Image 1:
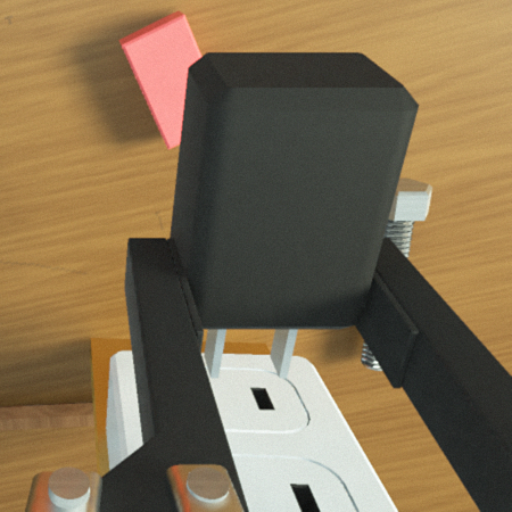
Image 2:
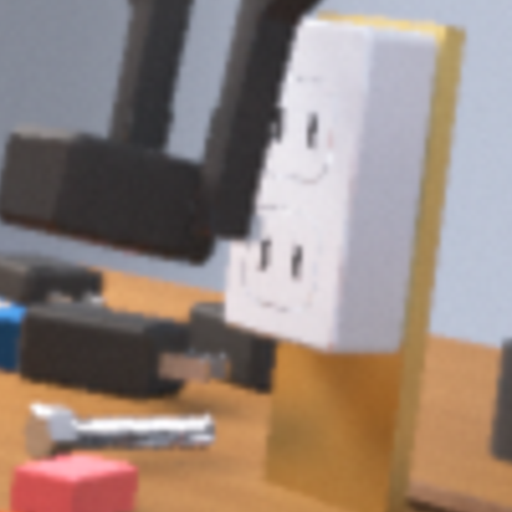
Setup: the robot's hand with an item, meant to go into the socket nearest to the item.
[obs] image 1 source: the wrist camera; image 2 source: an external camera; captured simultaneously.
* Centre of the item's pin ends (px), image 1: (244, 368)
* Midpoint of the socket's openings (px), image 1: (230, 397)
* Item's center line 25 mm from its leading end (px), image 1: (265, 255)
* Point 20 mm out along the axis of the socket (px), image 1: (242, 309)
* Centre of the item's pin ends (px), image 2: (245, 228)
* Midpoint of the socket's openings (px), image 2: (280, 258)
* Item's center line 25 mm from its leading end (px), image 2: (155, 206)
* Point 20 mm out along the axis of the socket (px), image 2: (208, 254)
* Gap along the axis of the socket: 11 mm
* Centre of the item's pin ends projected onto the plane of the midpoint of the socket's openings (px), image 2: (283, 230)
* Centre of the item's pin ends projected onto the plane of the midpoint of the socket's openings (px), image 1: (237, 416)

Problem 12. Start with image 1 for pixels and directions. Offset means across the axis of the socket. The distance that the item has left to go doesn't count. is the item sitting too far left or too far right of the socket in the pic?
too far right

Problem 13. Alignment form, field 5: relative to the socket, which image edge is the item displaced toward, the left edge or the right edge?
Right edge

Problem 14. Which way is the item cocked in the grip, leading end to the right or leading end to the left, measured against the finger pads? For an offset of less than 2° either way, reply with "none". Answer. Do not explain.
none

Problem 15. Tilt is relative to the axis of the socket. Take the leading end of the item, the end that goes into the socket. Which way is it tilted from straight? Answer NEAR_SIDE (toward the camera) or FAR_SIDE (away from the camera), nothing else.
FAR_SIDE

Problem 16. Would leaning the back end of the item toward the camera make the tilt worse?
Yes

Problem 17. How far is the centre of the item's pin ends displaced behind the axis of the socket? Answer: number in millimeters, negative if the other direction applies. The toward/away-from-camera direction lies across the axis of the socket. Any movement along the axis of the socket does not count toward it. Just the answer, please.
-6

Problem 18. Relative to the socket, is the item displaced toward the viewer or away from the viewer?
Toward the viewer
